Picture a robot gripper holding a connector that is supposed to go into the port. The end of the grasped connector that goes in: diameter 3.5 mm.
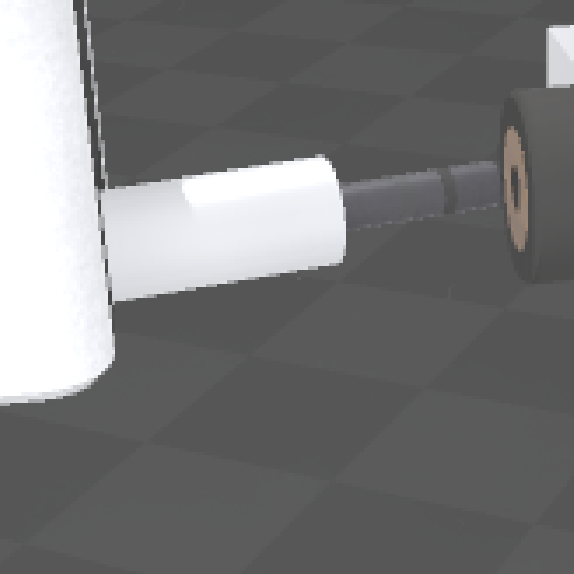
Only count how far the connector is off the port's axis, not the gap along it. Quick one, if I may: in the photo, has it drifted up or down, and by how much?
Up, 1 mm
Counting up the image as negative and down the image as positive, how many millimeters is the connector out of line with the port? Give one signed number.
-1 mm
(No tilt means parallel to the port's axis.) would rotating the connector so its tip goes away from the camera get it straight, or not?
no
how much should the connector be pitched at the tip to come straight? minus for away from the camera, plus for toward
+12°
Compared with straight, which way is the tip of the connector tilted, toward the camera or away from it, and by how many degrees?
Away from the camera, 12°
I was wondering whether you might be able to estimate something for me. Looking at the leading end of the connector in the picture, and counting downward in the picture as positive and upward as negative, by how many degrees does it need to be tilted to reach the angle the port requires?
+4°
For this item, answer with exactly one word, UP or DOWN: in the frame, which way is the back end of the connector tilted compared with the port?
DOWN
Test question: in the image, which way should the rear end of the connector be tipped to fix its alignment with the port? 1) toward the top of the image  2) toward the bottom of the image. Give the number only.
1
